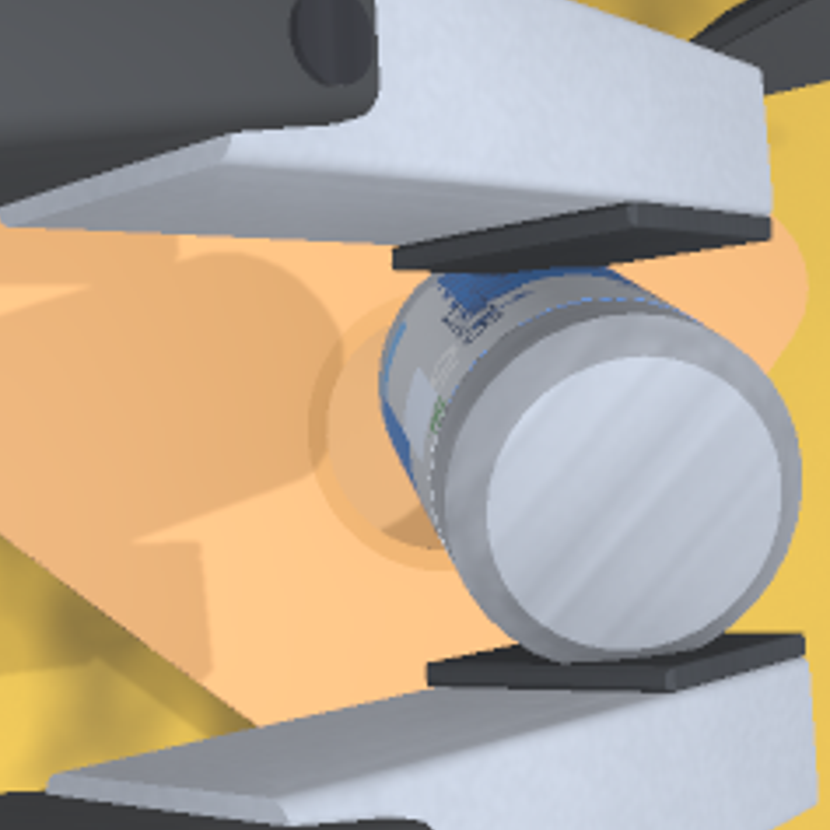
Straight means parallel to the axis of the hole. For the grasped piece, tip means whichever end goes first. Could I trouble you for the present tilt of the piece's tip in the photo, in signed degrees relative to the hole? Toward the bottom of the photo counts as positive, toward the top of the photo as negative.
-14°
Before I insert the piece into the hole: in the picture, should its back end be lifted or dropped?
Lifted
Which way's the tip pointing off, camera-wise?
Away from the camera.
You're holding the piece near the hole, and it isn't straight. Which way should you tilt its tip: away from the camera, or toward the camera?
toward
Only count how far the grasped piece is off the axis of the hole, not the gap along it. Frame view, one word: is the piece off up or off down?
up
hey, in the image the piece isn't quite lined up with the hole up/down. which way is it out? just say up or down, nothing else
up
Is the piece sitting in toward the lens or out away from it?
in
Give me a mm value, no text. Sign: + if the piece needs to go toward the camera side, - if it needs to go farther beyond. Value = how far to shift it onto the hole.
-3
